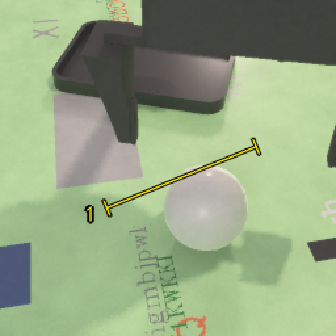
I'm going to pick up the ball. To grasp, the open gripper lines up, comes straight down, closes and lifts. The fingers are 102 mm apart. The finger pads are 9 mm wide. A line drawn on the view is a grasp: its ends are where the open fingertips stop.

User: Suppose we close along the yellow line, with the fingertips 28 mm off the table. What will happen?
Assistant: A finger catches its edge, and pushes it aside.
